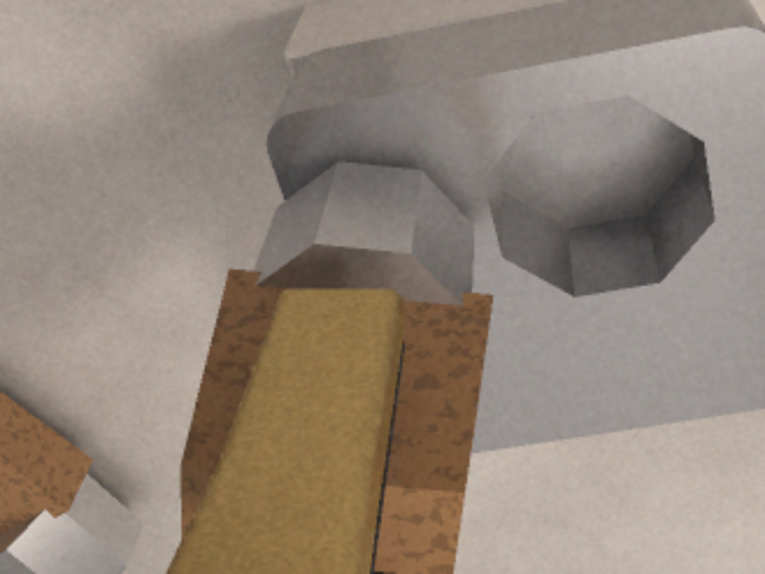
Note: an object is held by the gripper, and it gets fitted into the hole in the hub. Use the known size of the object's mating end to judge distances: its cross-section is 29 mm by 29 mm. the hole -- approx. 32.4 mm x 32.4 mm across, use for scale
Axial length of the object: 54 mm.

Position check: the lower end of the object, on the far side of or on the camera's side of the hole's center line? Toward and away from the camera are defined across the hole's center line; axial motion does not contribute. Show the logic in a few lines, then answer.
Tip at [374, 246], hole at [600, 201]
Gap along the axis ≈ 1.5 mm
Pushed straight in, it lands at [375, 240]
Its miss has a component of 46.9 px away from the camera
Scale that way ≈ 5.73 px/mm
Offset = 46.9 / 5.73 = 8.2 mm
Answer: Far side
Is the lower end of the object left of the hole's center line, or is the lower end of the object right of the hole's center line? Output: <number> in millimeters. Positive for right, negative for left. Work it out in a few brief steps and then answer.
Tip at [374, 246], hole at [600, 201]
Gap along the axis ≈ 1.5 mm
Pushed straight in, it lands at [375, 240]
Its miss has a component of 222.6 px left
Scale that way ≈ 6.7 px/mm
Offset = 222.6 / 6.7 = 33.2 mm
Answer: -33.2
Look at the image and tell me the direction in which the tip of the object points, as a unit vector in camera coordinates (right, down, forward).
[0.01, -0.46, 0.89]
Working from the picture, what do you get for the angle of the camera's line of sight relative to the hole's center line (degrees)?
31
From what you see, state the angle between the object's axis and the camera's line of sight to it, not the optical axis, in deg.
33
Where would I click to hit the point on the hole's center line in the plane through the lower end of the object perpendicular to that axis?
[600, 206]
